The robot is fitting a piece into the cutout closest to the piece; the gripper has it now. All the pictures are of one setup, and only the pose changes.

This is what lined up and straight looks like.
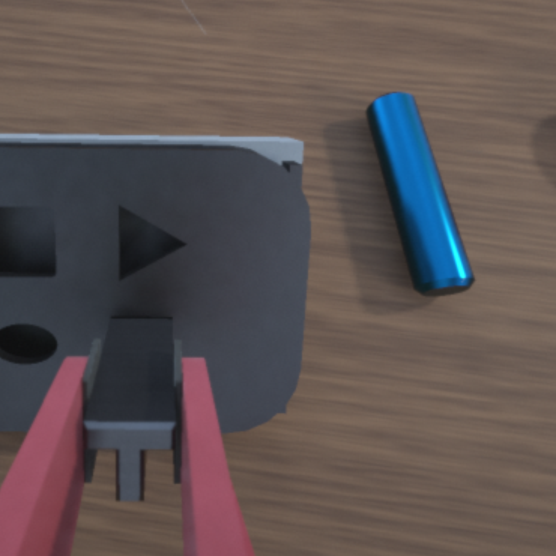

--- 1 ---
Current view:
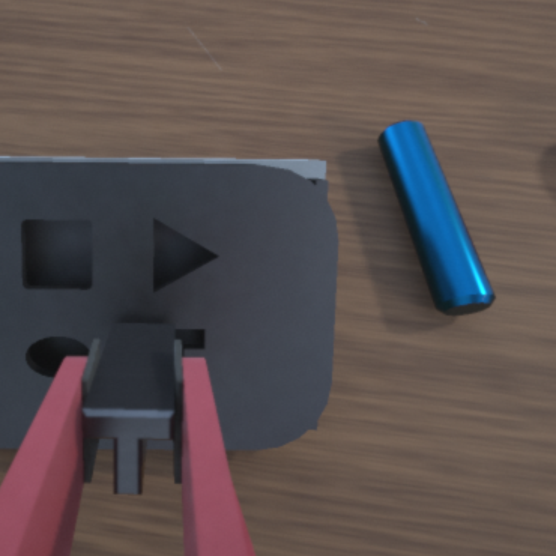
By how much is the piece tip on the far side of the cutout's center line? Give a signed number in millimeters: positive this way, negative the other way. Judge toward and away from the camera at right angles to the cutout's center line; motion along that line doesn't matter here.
-2.1

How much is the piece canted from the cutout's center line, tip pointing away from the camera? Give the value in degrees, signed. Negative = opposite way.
-1
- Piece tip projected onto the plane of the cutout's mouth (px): [144, 349]
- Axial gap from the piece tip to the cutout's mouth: 1.5 mm

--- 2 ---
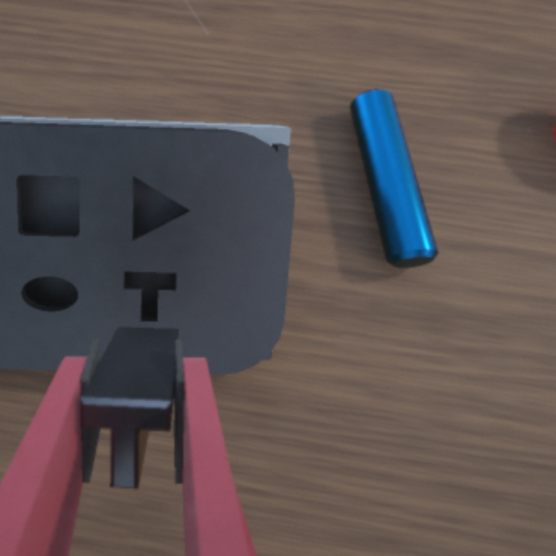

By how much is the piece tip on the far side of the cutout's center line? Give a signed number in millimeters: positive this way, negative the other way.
+6.0

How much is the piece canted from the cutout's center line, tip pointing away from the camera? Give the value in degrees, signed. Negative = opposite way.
+9
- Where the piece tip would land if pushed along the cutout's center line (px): [151, 316]
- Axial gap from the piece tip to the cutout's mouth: 22.3 mm

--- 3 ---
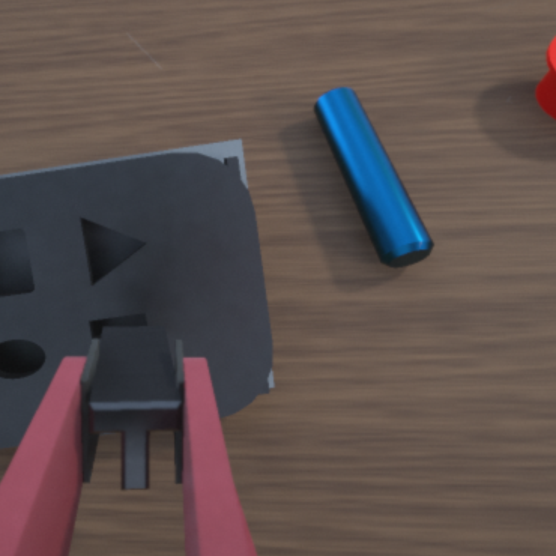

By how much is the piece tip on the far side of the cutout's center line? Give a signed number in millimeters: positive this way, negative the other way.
-1.9

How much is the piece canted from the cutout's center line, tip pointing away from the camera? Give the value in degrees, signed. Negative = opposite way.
+3
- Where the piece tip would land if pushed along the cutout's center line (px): [136, 340]
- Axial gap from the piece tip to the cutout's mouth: 9.2 mm

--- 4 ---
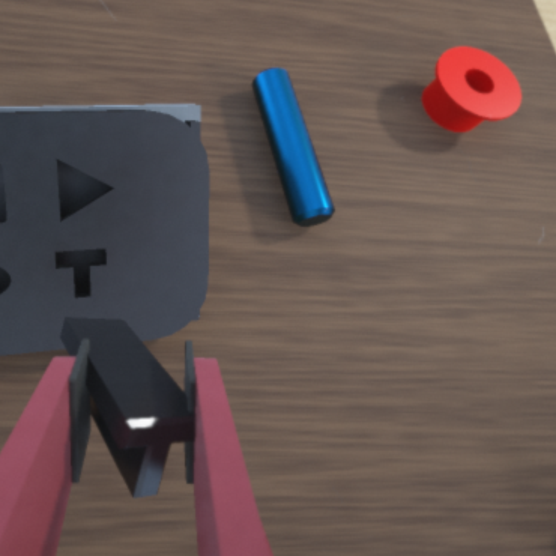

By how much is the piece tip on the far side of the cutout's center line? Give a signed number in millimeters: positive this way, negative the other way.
+6.0

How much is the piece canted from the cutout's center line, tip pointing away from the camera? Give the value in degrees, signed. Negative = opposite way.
-2
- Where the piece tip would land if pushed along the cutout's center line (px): [84, 292]
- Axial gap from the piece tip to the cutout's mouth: 31.7 mm

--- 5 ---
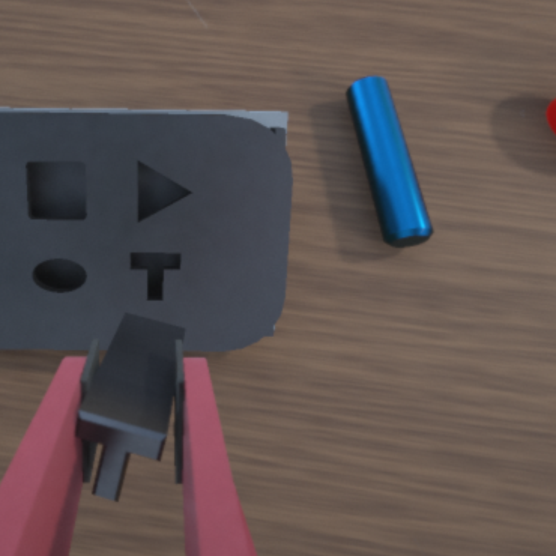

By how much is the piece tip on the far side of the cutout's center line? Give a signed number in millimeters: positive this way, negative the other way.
+7.1
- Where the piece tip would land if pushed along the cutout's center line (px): [152, 299]
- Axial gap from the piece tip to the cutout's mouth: 28.5 mm

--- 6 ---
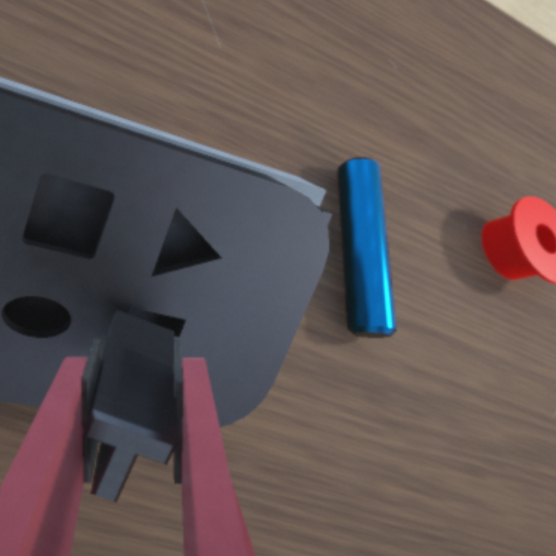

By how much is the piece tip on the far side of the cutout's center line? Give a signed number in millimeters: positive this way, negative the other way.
-2.4

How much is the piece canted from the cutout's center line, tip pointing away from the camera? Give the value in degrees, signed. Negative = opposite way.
+8
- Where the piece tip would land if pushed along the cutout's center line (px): [132, 336]
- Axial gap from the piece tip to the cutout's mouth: 4.0 mm

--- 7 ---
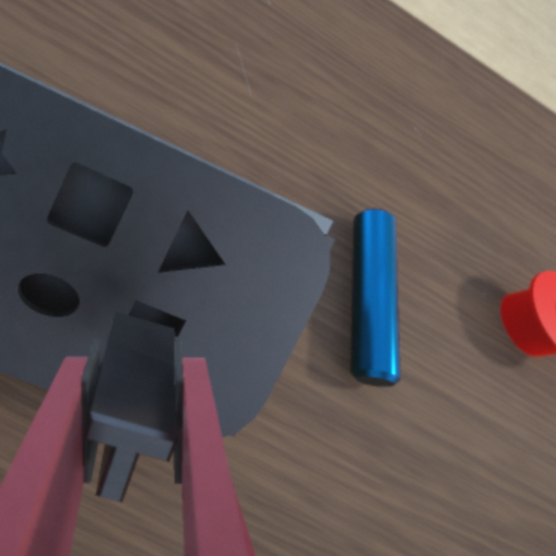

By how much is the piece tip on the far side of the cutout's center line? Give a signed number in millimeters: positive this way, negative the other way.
-3.1

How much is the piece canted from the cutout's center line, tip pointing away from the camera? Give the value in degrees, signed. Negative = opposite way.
-1
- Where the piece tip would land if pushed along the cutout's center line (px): [133, 326]
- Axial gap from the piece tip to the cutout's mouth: 11.0 mm
